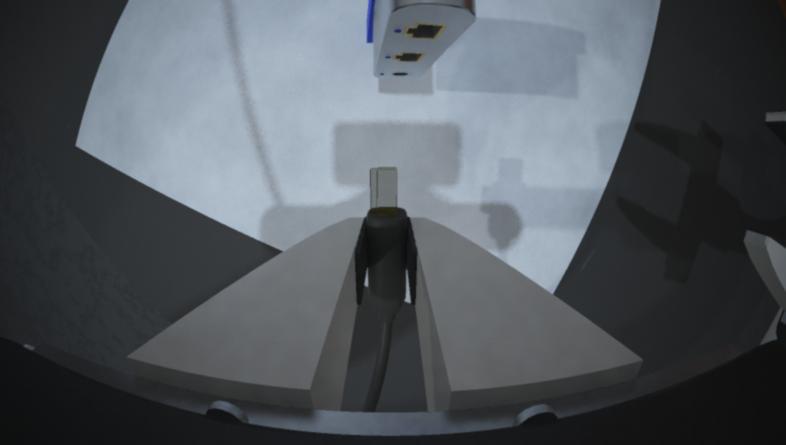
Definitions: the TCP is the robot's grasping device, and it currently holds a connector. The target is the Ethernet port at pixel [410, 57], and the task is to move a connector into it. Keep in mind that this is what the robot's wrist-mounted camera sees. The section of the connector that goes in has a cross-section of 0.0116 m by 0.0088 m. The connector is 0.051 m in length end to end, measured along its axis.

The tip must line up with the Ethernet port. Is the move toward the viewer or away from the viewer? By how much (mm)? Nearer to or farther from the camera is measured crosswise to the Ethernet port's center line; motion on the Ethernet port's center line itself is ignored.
Away, 14 mm
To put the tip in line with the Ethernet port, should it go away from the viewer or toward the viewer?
Away
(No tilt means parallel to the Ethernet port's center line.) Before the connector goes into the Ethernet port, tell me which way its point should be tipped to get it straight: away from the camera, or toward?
Away
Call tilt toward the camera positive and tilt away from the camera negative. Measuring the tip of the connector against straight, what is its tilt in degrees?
+3°
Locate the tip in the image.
x=386, y=168
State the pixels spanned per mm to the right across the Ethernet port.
2.7
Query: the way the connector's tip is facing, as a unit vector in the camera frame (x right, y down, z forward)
[0.00, -0.96, -0.27]
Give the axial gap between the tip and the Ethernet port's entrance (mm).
41 mm
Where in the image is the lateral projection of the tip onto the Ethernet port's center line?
x=411, y=166
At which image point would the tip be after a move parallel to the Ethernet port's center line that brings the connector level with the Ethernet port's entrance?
x=385, y=46
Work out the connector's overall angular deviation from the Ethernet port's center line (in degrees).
3°
